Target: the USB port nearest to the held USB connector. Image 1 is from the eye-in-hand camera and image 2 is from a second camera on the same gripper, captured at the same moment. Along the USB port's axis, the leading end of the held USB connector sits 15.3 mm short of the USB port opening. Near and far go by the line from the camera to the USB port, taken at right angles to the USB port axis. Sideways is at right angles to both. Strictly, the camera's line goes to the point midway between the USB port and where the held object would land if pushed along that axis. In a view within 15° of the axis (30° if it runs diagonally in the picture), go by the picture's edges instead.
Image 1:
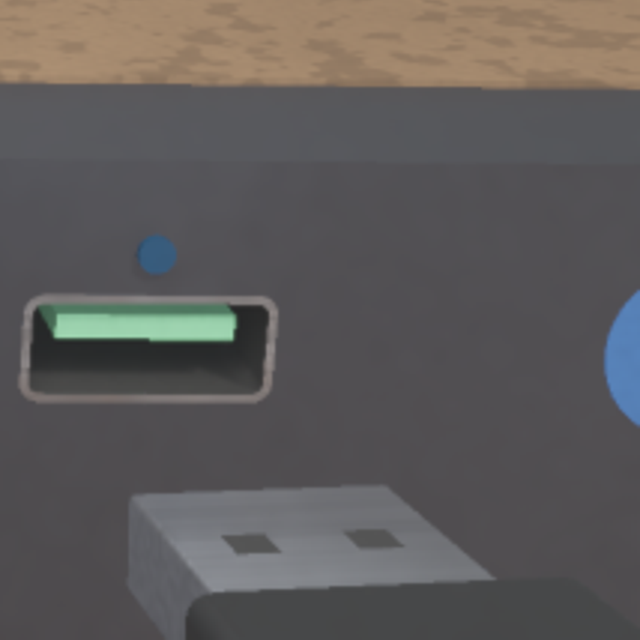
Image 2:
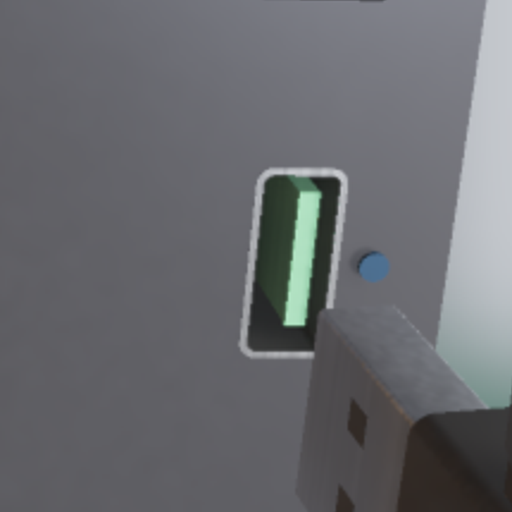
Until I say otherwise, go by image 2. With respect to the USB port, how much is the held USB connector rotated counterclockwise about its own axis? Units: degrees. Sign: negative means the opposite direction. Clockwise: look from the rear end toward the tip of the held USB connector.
1

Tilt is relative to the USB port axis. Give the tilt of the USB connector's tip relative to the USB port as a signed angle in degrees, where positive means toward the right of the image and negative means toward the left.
-3°

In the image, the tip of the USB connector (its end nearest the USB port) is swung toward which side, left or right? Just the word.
left

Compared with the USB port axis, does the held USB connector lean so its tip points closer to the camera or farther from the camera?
closer

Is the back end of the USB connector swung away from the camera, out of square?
Yes

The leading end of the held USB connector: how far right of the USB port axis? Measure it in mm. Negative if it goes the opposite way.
-2.0

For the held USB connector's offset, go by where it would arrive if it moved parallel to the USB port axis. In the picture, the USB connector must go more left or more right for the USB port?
More right

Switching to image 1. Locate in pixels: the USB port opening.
x=148, y=348

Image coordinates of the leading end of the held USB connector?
x=256, y=535

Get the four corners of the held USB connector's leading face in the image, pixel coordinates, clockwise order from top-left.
x=127, y=492, x=386, y=482, x=383, y=578, x=125, y=589

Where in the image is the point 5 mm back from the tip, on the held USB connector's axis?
x=303, y=585

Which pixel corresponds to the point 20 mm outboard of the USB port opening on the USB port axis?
x=281, y=550

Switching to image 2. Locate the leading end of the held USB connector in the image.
x=342, y=399

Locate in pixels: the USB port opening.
x=292, y=264

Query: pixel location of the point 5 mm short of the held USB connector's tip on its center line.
x=385, y=455

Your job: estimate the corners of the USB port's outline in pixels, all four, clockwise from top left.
x=264, y=174, x=342, y=175, x=320, y=351, x=245, y=351

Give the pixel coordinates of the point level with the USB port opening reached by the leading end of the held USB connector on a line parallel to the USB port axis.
x=261, y=274

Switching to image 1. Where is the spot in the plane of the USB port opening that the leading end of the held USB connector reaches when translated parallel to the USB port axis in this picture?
x=158, y=384

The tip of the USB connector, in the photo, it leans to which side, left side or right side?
left

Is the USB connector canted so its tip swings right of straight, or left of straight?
Left

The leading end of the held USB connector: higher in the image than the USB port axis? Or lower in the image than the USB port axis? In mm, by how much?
lower, 2.0 mm

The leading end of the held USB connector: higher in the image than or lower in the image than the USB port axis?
lower
